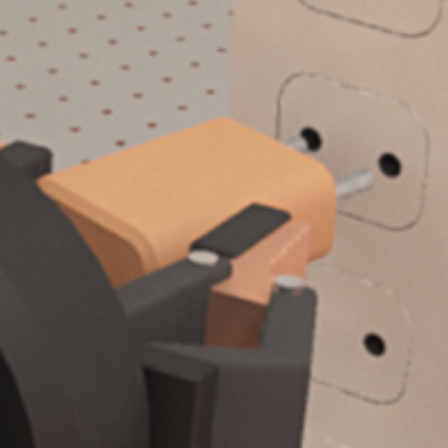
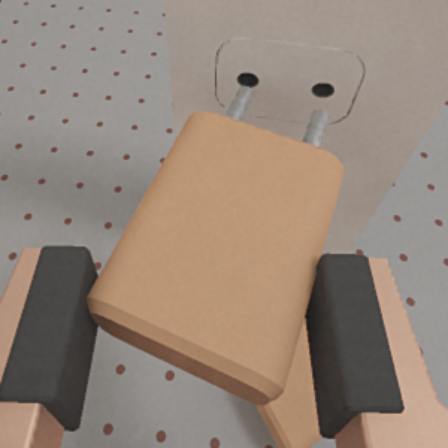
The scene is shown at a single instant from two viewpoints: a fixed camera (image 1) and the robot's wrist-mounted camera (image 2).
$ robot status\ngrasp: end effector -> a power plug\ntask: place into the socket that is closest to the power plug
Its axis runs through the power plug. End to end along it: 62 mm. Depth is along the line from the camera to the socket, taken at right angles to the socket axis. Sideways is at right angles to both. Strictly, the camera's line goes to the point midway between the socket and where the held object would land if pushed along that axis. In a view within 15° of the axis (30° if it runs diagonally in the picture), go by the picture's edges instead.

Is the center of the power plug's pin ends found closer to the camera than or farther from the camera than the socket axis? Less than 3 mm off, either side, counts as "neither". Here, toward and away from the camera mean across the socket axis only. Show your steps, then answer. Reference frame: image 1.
Image 1: leading end at [334, 161], socket at [349, 152]
Image 2: leading end at [283, 102], socket at [285, 85]
Let g be the gap along the axis, d the offset away from image 1's camera, and s the offset downward in image 1
s ≈ 0.0 mm
In image 1 it looks 3.6 mm out along the axis: 0.62 g + 0.78 d = 3.6
In image 2 it looks 0.0 mm across the axis (right is positive): -0.78 d + 0.62 s = 0.0
Solving: g = 5.8 mm, d = 0.0 mm
Final answer: neither
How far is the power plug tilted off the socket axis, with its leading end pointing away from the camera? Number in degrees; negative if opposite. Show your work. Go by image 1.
Leading end at [334, 161]
50 mm back along its center line: [137, 237]
If it were straight, that would be at [182, 254]
The difference has a component of 34.8 px farther from the camera
At about 4.01 px/mm, that's 34.8 / 4.01 = 8.7 mm
Its tail end leans asin(8.7 / 50) = 10° that way, so its leading end points closer to the camera
Final answer: -10
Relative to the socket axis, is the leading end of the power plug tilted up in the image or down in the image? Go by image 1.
down
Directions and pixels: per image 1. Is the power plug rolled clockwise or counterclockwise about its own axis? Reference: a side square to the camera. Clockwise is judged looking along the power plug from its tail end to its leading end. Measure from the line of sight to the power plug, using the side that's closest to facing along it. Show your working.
Across its leading end, its midline runs from [334, 171] to [335, 152]
Square to the camera, that would run from [338, 171] to [330, 152]
So it's rolled about 35° clockwise
Final answer: clockwise
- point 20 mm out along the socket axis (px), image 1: [295, 185]
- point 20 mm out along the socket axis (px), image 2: [278, 149]
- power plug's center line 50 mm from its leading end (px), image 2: [203, 295]
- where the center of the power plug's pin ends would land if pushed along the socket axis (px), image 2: [284, 85]
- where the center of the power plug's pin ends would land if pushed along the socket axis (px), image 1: [349, 152]
